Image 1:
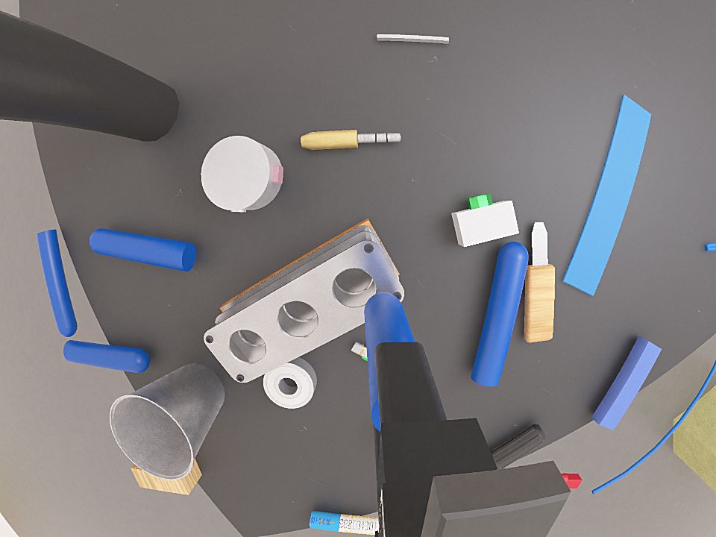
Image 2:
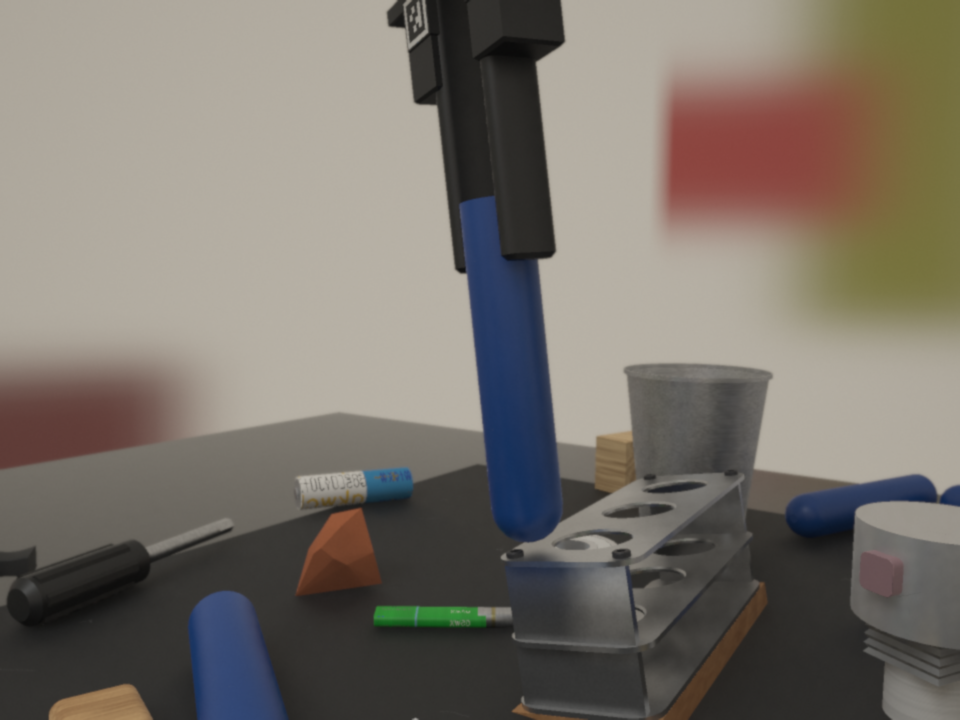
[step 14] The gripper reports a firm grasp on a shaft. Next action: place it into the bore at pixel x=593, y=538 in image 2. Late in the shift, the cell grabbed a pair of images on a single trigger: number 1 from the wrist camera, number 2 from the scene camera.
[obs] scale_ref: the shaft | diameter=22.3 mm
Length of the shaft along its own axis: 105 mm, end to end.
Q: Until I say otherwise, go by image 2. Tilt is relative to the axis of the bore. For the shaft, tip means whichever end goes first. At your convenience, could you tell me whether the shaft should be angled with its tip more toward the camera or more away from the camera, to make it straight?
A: Toward
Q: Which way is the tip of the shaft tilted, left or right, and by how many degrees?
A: Left, 2 degrees
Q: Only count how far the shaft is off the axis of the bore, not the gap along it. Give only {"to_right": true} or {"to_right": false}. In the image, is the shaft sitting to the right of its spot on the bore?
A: {"to_right": false}
